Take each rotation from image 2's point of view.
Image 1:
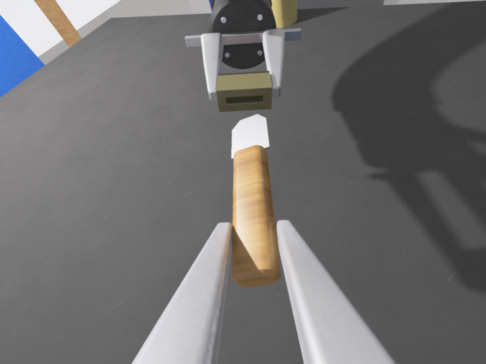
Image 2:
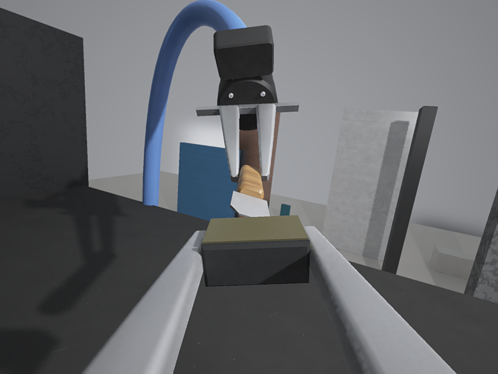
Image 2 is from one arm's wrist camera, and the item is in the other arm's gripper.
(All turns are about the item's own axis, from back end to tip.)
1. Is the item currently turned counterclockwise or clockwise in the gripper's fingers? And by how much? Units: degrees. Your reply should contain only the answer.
20° clockwise
